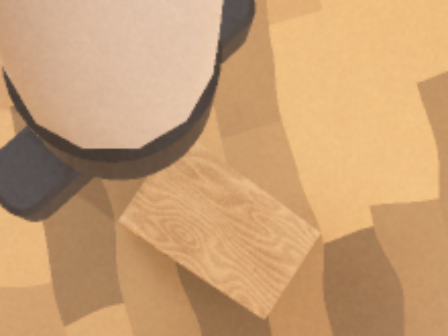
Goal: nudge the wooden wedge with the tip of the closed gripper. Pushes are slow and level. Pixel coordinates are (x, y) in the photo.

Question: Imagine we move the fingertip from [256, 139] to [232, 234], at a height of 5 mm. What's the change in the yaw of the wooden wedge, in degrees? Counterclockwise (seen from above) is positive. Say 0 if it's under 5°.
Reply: -26
